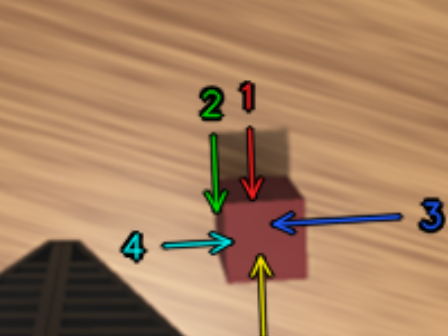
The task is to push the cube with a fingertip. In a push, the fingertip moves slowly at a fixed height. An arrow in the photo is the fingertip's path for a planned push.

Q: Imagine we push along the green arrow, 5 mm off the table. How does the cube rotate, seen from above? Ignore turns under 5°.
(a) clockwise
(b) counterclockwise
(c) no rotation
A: b
